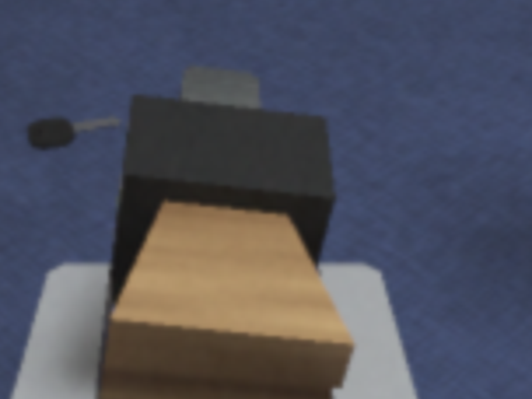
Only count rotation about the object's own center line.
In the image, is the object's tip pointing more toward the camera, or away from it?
Away
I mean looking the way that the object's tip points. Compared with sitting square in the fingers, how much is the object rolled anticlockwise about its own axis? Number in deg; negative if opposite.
-8.2
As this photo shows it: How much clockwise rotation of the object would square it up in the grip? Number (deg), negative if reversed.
-8.2
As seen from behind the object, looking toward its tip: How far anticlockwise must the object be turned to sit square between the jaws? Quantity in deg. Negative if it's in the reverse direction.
8.2
